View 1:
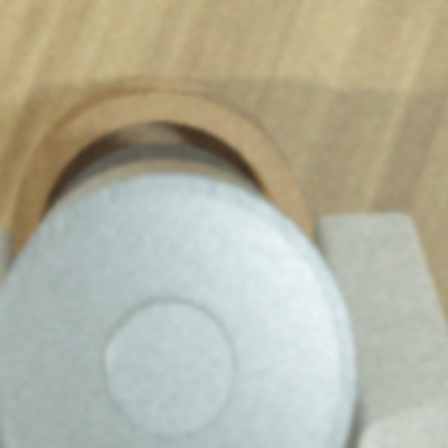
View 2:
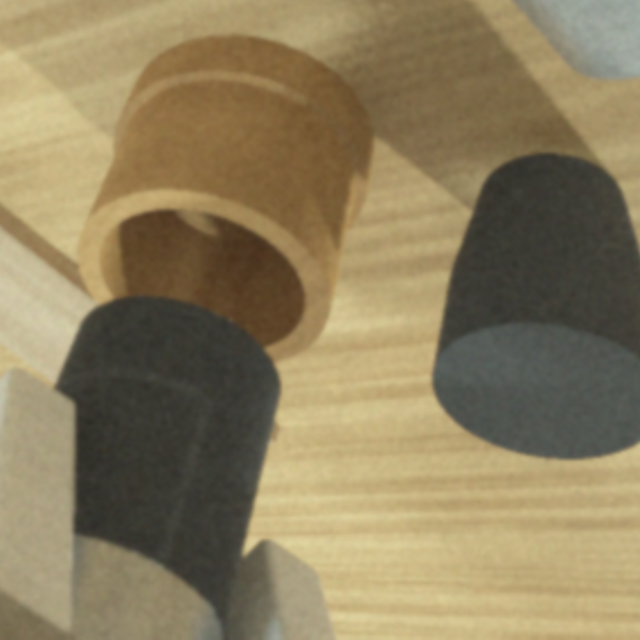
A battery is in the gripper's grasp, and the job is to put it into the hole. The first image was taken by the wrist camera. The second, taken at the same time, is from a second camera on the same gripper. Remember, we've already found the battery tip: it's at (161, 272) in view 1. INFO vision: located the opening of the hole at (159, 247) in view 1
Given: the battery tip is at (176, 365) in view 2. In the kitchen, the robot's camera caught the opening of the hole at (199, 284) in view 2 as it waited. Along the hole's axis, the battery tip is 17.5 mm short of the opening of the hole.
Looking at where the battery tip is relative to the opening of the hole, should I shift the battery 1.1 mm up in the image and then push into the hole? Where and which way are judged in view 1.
Yes. It's already straight, so go ahead.
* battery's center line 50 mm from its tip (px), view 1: (168, 342)
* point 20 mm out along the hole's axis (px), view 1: (160, 265)
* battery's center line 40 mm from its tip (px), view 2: (98, 607)
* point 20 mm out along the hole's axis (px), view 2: (168, 380)
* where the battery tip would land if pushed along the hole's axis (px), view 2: (203, 281)
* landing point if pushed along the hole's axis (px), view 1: (160, 255)
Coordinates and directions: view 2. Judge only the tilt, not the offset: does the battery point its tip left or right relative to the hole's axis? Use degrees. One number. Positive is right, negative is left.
0
